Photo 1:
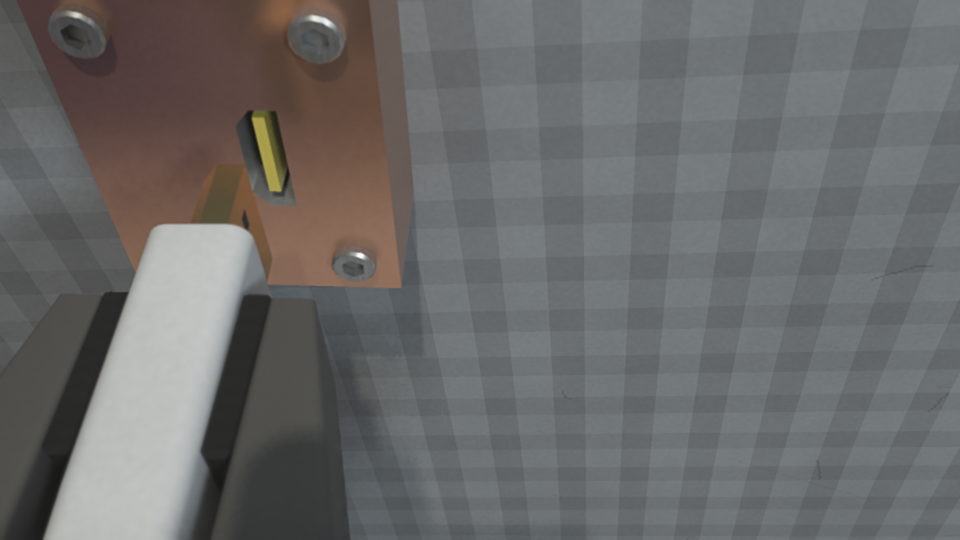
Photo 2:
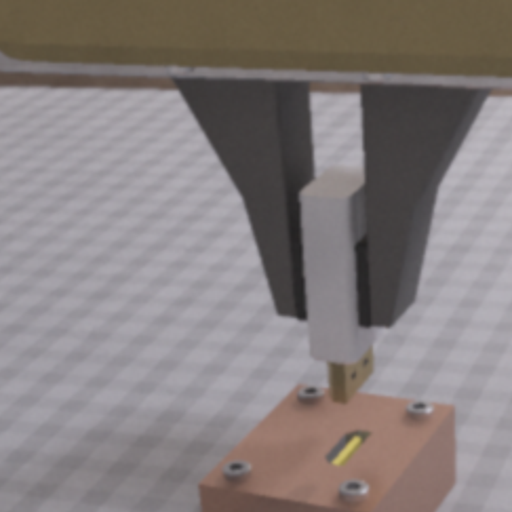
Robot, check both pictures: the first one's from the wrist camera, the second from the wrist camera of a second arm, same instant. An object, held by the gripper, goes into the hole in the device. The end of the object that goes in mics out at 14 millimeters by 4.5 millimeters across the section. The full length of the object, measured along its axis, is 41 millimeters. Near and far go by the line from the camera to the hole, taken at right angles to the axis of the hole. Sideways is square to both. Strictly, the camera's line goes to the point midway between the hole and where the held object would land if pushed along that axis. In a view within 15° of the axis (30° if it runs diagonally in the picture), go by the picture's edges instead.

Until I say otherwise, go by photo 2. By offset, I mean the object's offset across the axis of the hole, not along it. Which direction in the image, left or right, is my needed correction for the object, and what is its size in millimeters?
Left, 1.3 mm

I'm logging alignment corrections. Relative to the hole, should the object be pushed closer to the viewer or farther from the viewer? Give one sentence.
It should be pushed closer to the viewer.

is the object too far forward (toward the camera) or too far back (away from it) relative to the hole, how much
too far back, 2.8 mm

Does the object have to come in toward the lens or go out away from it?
in
